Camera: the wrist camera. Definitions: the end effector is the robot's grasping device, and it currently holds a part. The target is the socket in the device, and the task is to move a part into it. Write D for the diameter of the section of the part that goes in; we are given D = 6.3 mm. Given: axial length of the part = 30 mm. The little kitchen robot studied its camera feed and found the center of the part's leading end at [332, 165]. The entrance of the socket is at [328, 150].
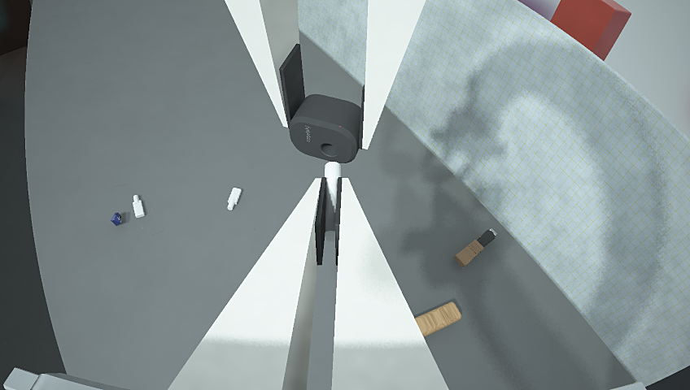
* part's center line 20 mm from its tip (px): [331, 211]
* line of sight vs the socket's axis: 52 deg
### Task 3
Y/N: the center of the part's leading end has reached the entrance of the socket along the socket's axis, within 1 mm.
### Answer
no
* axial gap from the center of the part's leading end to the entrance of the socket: 6 mm
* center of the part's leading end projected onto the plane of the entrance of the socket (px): [338, 154]
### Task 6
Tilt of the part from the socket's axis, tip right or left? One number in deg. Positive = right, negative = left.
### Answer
-20
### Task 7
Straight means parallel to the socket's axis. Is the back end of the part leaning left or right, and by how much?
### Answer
Right, 20°
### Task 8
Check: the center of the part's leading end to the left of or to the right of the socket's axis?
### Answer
right
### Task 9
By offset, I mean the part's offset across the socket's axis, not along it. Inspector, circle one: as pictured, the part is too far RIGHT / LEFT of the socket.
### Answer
Right
